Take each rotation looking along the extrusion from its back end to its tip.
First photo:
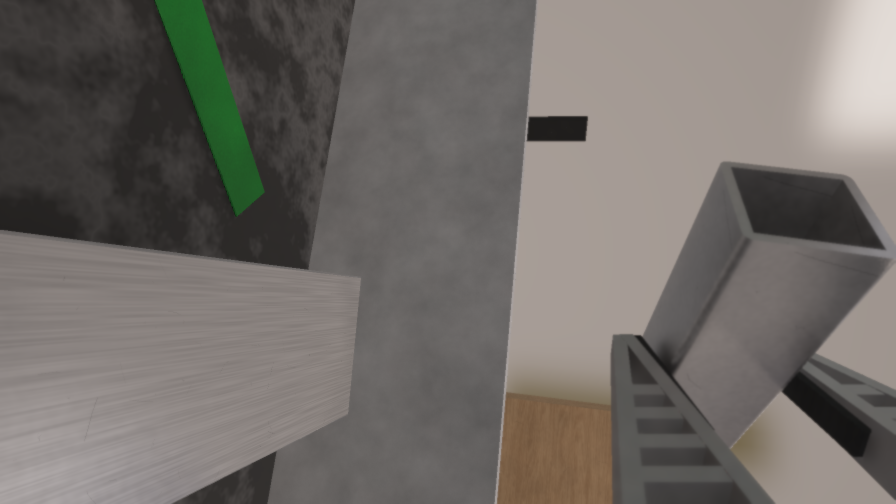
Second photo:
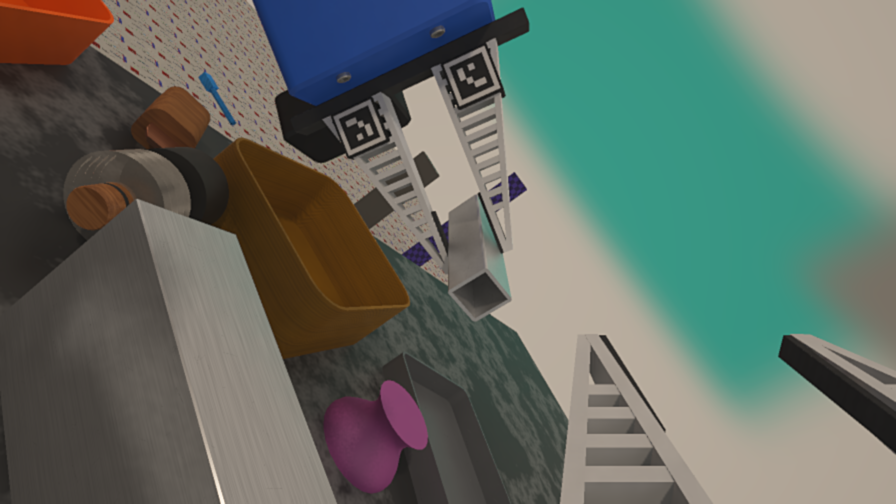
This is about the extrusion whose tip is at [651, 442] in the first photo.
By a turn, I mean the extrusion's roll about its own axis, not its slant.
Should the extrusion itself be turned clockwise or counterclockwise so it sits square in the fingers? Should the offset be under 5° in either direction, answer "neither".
counterclockwise
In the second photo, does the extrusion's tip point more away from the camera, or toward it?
toward
